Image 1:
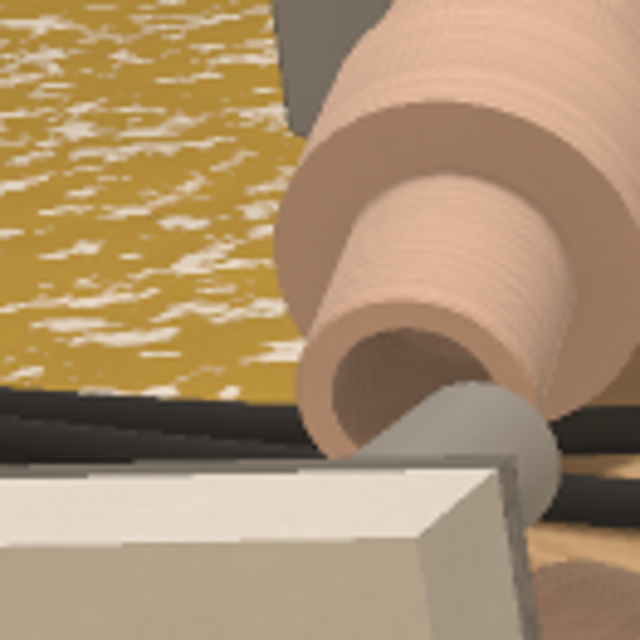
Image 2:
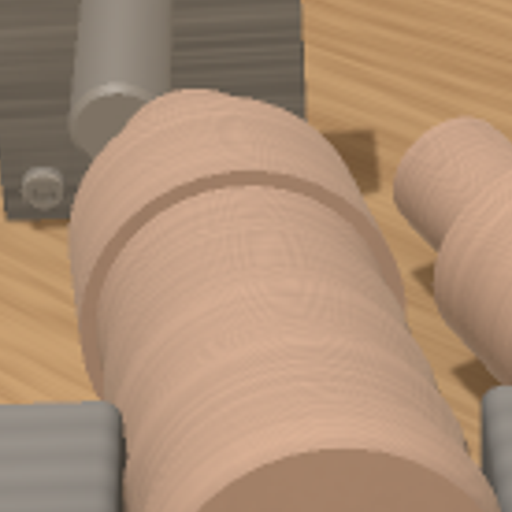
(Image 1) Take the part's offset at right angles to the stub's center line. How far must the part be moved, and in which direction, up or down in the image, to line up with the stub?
0.9 mm down

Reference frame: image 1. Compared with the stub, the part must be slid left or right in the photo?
Right

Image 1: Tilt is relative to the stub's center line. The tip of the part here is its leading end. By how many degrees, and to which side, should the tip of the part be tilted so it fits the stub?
8° to the left

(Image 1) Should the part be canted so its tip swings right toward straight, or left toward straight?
Left

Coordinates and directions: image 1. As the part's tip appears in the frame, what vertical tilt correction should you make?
Tip tilted up

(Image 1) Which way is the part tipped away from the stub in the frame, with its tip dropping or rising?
dropping
